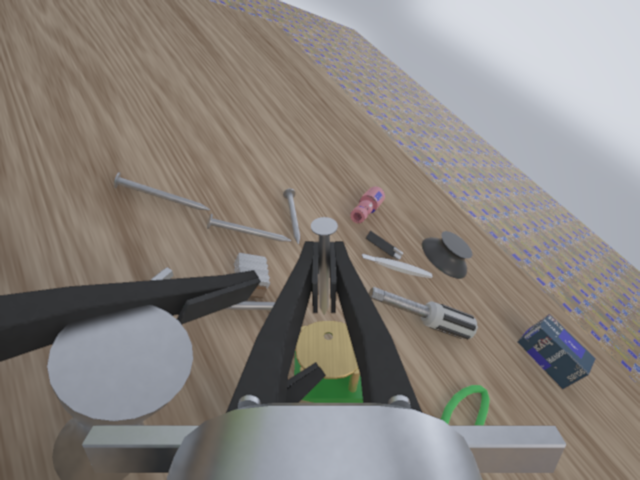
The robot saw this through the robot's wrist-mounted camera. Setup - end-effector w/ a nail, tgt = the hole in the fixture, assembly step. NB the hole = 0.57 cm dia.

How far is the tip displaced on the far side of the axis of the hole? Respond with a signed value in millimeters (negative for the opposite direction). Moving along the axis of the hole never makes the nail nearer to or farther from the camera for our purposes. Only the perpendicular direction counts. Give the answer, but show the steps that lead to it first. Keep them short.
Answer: Tip at (324, 314), hole at (328, 335)
Gap along the axis ≈ 19.7 mm
Pushed straight in, it lands at (322, 335)
Its miss has a component of 0.2 px away from the camera
Scale that way ≈ 1.41 px/mm
Offset = 0.2 / 1.41 = 0.1 mm
So: 0.1
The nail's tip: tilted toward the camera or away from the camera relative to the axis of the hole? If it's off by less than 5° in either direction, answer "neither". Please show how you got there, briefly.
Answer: Tip at (324, 314)
50 mm back along its center line: (324, 251)
If it were straight, that would be at (329, 249)
The difference has a component of 2.6 px toward the camera
At about 1.42 px/mm, that's 2.6 / 1.42 = 1.8 mm
Its tail end leans asin(1.8 / 50) = 2° that way, so its tip points away from the camera
So: neither
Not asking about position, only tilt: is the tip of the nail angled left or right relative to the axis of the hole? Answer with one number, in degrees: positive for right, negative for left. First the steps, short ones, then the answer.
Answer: Tip at (324, 314)
50 mm back along its center line: (324, 251)
If it were straight, that would be at (329, 249)
The difference has a component of 5.0 px left
At about 2.1 px/mm, that's 5.0 / 2.1 = 2.4 mm
Its tail end leans asin(2.4 / 50) = 3° that way, so its tip points right
So: 3
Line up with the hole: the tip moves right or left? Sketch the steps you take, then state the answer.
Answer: Tip at (324, 314), hole at (328, 335)
Gap along the axis ≈ 19.7 mm
Pushed straight in, it lands at (322, 335)
Its miss has a component of 6.0 px left
Scale that way ≈ 1.67 px/mm
Offset = 6.0 / 1.67 = 3.6 mm
So: right
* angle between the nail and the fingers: 74°
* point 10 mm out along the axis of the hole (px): (329, 325)
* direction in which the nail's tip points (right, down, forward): [0.00, 0.73, 0.68]
